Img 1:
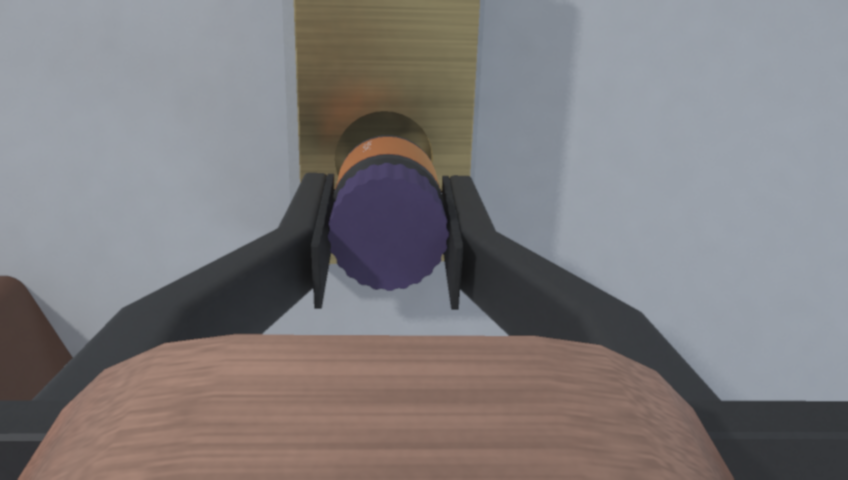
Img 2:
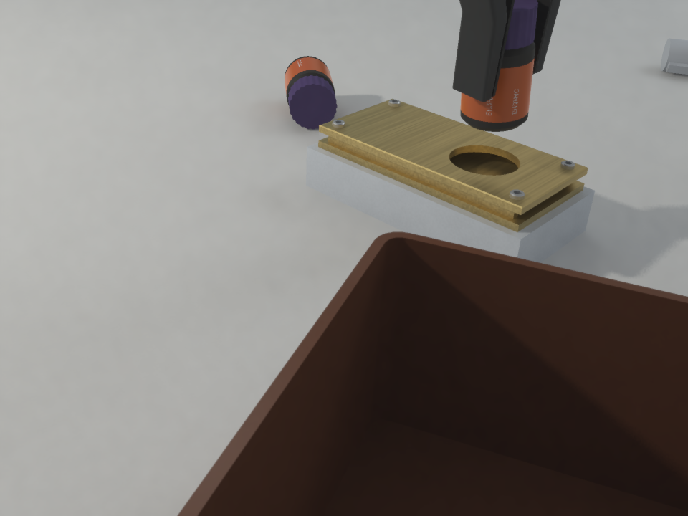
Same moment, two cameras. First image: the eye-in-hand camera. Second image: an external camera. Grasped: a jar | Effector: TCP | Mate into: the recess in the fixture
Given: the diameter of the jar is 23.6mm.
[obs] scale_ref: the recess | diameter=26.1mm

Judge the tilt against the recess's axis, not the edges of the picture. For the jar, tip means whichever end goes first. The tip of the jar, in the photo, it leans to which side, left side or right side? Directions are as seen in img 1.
right
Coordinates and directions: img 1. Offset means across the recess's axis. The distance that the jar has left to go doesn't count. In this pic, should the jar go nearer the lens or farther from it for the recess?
Nearer
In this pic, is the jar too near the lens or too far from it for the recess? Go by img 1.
Too far
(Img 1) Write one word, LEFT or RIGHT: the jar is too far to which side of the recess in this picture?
LEFT
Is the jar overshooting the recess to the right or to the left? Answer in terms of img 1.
left
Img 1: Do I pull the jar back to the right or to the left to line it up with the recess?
right
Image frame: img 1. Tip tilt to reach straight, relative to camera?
3° toward the camera.
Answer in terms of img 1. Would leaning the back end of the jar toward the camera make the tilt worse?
Yes
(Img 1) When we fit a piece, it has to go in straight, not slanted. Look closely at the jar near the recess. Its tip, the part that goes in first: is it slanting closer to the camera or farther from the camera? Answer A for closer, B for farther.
B
